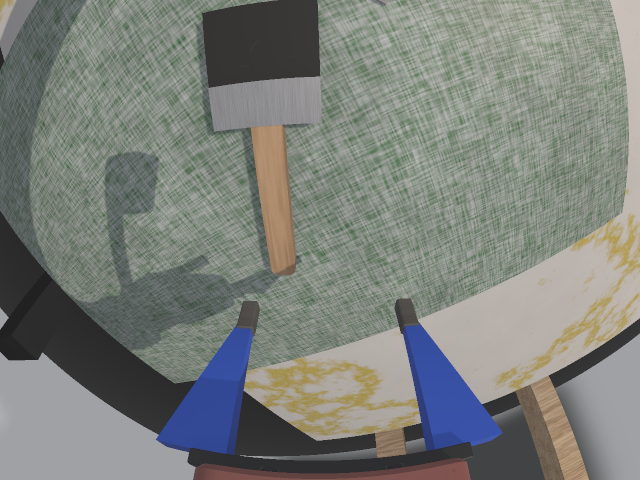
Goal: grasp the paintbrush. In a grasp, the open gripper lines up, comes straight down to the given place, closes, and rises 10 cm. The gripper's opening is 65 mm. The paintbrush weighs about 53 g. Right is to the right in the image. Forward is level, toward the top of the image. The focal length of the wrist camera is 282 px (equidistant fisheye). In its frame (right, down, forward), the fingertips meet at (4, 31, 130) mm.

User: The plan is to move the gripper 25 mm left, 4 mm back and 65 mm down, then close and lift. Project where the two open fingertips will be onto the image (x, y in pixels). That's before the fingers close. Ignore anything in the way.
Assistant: (240, 237) and (336, 236)

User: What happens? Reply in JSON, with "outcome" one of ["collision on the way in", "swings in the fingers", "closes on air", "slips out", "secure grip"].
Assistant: {"outcome": "closes on air"}

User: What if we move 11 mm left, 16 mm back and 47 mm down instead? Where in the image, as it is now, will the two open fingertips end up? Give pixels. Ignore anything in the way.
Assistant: (257, 268) and (359, 266)

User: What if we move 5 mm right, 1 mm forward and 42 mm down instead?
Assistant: (279, 252) and (389, 250)

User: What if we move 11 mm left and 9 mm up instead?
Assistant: (232, 318) and (374, 318)

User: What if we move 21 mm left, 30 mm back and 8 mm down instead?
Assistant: (233, 328) and (346, 330)
